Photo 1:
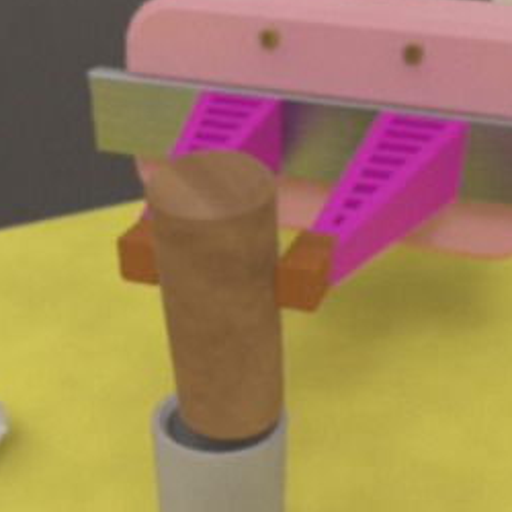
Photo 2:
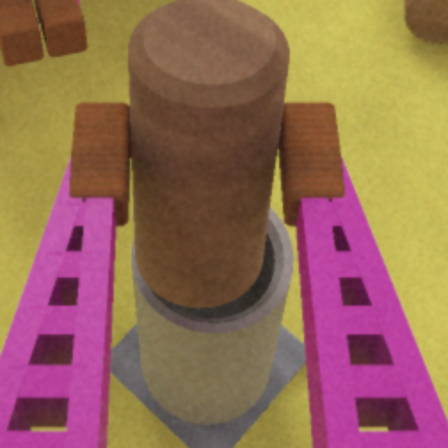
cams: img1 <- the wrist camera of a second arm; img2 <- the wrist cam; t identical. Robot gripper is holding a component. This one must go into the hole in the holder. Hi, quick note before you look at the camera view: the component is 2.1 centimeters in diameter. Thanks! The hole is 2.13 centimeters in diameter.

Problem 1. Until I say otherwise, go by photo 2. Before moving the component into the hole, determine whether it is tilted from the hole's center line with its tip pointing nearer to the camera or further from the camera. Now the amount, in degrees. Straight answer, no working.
nearer, 8°
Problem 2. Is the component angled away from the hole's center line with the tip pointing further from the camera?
no
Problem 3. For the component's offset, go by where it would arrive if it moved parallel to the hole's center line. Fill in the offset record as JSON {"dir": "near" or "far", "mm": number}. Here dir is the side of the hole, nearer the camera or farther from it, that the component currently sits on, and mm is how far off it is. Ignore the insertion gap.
{"dir": "near", "mm": 1.5}
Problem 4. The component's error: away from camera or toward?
Toward the camera.
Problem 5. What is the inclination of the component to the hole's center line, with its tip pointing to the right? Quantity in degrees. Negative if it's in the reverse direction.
0
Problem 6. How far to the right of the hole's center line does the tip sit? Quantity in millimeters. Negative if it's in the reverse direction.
-2.2
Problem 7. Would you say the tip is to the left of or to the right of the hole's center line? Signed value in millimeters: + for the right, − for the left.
-2.2
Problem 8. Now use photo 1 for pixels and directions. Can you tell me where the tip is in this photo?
[232, 409]
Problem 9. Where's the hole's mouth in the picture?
[219, 417]
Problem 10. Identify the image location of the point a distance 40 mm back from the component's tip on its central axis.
[214, 226]
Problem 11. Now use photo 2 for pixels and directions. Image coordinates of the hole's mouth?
[212, 254]
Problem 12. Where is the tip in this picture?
[198, 258]
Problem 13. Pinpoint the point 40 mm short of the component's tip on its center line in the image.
[206, 87]
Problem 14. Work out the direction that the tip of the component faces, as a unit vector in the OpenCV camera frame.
[-0.01, 0.73, 0.68]
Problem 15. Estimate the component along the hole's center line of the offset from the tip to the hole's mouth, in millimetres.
1.4 mm
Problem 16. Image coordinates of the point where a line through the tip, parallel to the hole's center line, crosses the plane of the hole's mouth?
[198, 261]
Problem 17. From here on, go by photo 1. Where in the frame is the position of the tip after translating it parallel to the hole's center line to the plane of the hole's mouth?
[232, 415]
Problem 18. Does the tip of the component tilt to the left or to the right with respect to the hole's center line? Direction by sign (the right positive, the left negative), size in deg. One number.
+4
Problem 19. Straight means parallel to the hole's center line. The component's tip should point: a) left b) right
a
